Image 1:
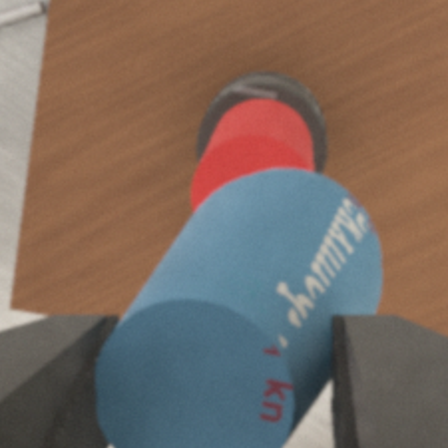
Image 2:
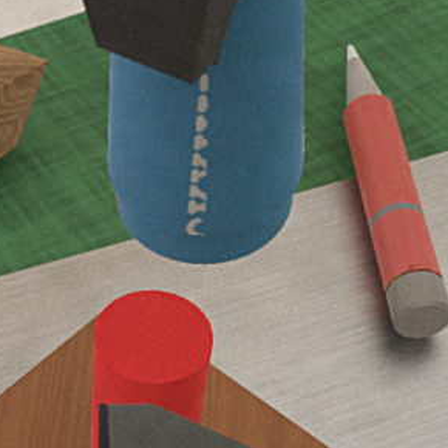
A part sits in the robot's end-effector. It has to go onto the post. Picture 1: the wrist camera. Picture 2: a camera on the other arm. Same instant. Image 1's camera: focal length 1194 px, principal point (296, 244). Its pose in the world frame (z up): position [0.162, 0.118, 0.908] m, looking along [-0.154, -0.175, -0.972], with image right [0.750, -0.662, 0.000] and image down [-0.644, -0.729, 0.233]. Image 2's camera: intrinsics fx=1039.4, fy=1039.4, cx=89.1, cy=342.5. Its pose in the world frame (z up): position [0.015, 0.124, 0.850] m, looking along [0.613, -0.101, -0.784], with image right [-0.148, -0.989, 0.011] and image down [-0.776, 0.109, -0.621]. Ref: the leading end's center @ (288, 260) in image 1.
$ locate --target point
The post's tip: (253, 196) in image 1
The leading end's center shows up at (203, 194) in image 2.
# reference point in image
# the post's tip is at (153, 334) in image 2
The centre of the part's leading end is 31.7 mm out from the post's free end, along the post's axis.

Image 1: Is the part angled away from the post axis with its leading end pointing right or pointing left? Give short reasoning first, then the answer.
Leading end at (288, 260)
50 mm back along its center line: (214, 366)
If it were straight, that would be at (285, 373)
The difference has a component of 71.1 px left
At about 9.2 px/mm, that's 71.1 / 9.2 = 7.7 mm
Its rear end leans asin(7.7 / 50) = 9° that way, so its leading end points right
Answer: Right
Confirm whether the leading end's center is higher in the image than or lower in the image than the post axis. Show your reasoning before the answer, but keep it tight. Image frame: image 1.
Leading end at (288, 260), post at (253, 196)
Gap along the axis ≈ 31.7 mm
Pushed straight on, it lands at (289, 215)
Its miss has a component of 19.3 px down in the image
Scale that way ≈ 5.61 px/mm
Offset = 19.3 / 5.61 = 3.4 mm
Answer: Lower
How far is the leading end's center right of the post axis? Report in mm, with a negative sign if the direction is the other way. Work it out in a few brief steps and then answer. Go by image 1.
Leading end at (288, 260), post at (253, 196)
Gap along the axis ≈ 31.7 mm
Pushed straight on, it lands at (289, 215)
Its miss has a component of 35.9 px right
Scale that way ≈ 5.72 px/mm
Offset = 35.9 / 5.72 = 6.3 mm
Answer: 6.3
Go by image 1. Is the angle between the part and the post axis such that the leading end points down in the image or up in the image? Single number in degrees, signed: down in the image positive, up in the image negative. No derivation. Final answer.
1
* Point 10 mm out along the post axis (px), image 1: (251, 208)
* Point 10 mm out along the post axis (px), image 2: (156, 298)
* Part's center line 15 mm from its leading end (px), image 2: (205, 129)
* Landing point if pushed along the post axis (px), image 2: (187, 320)
